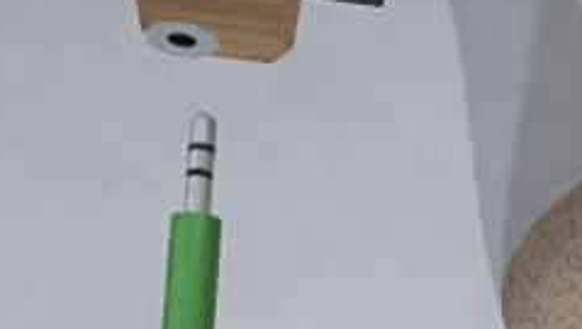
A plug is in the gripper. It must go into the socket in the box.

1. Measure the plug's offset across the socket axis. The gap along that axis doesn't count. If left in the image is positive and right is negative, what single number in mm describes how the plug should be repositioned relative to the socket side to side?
+3.6 mm
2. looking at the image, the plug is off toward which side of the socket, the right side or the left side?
the right side
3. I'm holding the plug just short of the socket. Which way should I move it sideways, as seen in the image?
Left.
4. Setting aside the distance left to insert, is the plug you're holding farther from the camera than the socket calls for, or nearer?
Farther
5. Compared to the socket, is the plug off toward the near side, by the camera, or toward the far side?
Toward the far side, 2.0 mm.
